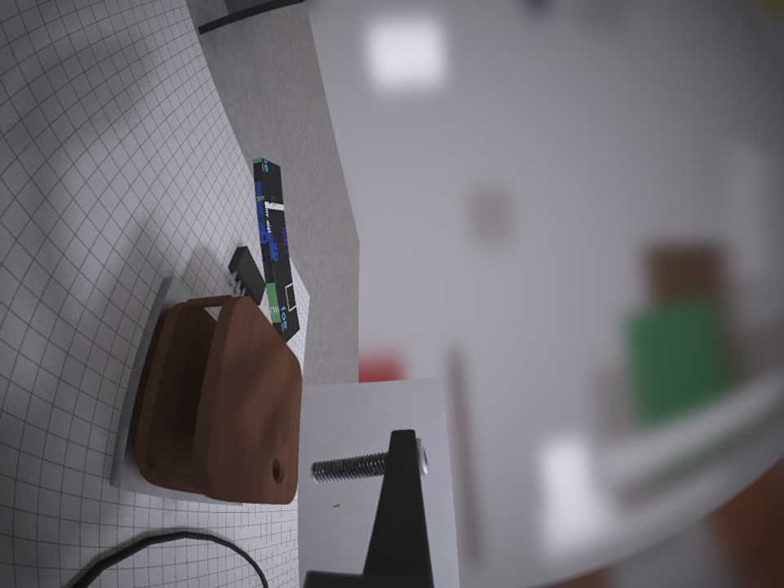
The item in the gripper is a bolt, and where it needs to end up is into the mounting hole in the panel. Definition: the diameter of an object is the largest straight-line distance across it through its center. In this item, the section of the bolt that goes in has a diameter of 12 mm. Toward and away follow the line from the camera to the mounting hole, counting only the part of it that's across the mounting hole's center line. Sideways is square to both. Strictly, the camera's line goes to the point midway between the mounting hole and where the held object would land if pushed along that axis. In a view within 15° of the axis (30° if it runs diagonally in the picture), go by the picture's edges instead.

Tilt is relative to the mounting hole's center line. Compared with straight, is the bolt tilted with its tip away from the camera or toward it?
It's tilted with its tip away from the camera.
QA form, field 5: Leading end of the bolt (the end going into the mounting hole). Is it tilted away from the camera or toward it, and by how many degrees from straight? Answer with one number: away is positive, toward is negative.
7.5°
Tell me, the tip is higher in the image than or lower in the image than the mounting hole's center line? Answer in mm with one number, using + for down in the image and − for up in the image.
1
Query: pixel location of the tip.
[315, 472]
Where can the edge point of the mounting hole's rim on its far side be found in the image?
[283, 469]
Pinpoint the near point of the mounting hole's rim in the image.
[274, 468]
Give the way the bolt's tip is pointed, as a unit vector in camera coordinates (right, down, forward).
[-0.96, 0.26, 0.09]
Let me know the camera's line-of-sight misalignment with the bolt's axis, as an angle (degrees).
65.1 deg
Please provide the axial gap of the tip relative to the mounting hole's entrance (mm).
20 mm
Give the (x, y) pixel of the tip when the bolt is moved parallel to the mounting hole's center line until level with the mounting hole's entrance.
[279, 471]
